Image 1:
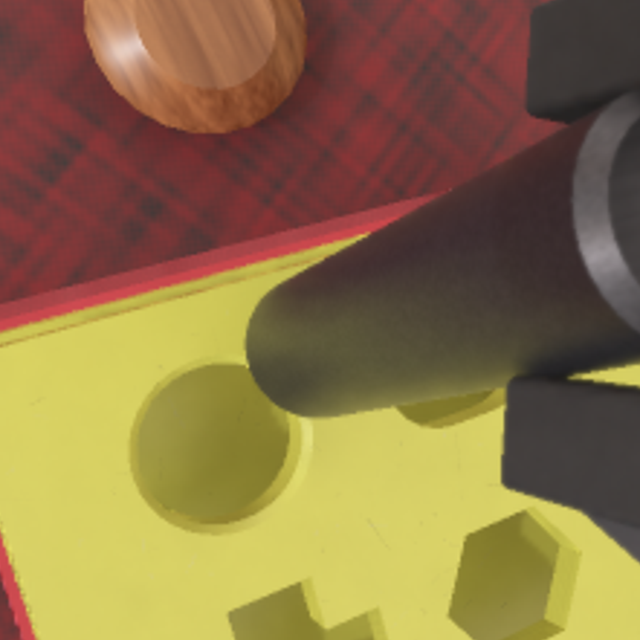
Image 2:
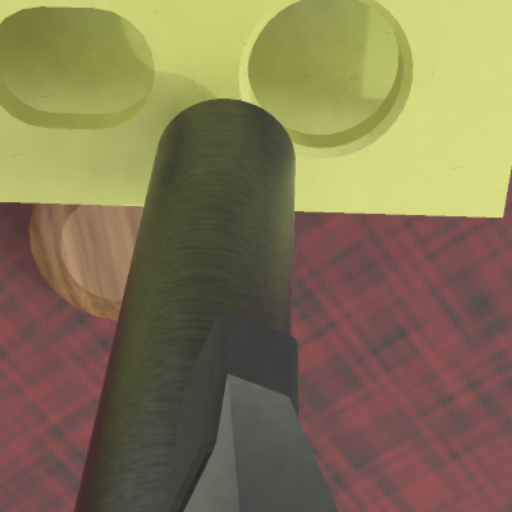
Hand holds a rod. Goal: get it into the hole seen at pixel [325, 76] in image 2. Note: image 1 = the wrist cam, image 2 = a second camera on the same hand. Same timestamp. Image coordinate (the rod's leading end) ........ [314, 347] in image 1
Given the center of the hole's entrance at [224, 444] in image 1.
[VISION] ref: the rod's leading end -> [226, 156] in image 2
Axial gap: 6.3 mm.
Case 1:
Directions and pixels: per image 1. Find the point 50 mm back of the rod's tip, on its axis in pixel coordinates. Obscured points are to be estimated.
[481, 289]

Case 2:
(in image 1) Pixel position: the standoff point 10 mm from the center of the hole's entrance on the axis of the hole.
[244, 454]

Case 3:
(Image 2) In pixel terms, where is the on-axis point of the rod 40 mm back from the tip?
[203, 334]

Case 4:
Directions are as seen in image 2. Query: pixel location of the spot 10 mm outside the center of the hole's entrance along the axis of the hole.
[330, 98]

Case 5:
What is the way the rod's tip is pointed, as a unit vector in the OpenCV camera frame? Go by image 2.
[0.10, -0.61, 0.78]

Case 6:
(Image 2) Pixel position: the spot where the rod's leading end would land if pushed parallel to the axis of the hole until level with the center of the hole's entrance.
[226, 141]

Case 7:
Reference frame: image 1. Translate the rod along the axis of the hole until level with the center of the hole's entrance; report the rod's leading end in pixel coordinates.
[299, 345]

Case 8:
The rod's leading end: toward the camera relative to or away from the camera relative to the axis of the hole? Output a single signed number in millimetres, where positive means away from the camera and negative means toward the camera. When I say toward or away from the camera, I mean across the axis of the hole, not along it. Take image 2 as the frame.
8

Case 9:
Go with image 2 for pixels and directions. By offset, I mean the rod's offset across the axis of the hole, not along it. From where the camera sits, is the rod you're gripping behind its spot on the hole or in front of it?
Behind

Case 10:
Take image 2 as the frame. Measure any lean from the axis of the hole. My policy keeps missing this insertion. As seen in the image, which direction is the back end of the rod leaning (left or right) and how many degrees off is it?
Left, 3.6 degrees

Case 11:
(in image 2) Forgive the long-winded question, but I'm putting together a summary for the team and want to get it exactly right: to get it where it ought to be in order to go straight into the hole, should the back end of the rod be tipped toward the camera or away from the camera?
Toward

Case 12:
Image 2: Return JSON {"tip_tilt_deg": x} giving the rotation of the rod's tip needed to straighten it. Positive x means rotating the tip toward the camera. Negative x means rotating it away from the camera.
{"tip_tilt_deg": -8.2}

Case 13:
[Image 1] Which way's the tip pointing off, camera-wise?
Away from the camera.

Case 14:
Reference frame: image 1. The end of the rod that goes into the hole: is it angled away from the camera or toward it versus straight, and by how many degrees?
Away from the camera, 2.9°
